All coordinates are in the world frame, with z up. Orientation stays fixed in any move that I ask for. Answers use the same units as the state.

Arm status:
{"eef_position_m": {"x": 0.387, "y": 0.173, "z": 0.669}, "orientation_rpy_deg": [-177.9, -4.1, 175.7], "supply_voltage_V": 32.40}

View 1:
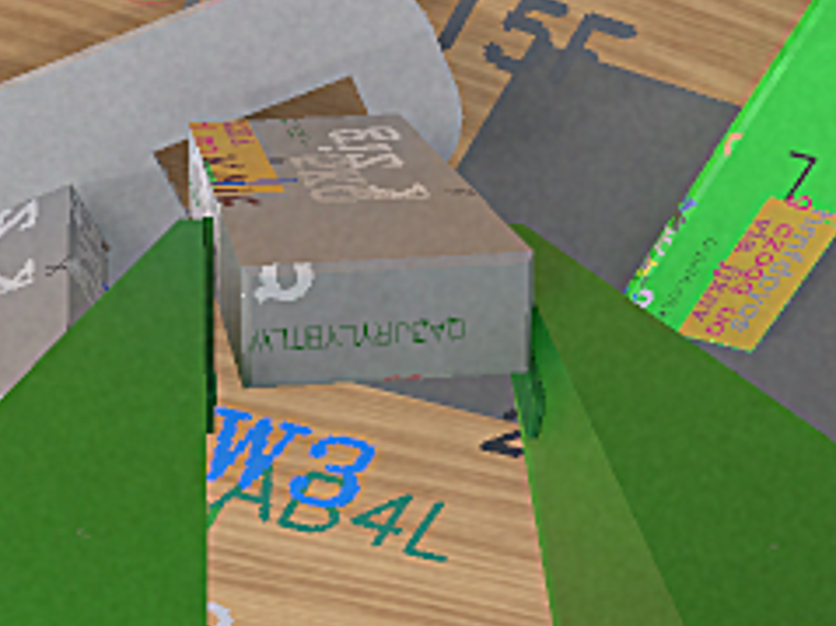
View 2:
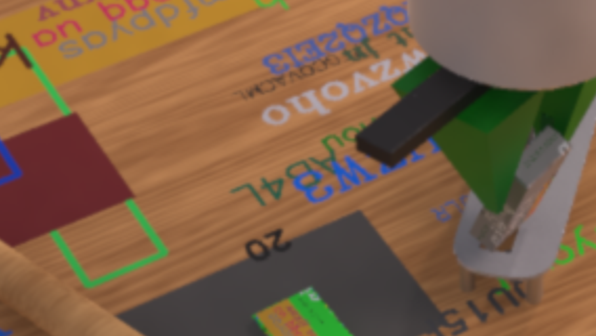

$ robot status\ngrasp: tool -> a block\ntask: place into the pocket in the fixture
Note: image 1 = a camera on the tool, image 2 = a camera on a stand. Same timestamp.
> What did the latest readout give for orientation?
[-177.9, -4.1, 175.7]

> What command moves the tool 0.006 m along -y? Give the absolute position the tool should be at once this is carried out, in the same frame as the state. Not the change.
{"x": 0.387, "y": 0.167, "z": 0.669}
